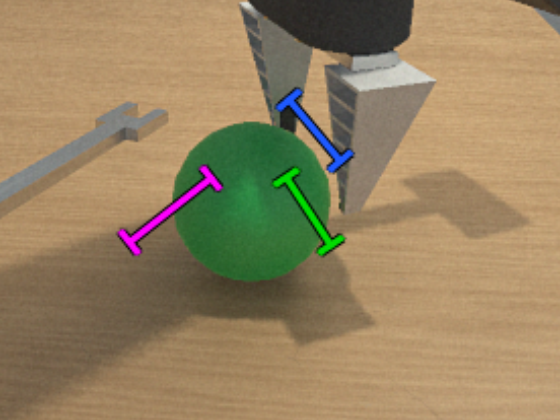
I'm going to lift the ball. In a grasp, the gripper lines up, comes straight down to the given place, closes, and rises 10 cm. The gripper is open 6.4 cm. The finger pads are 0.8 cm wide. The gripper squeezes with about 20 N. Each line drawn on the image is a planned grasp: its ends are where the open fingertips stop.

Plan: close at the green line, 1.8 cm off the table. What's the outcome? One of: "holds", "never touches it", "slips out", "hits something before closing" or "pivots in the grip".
hits something before closing
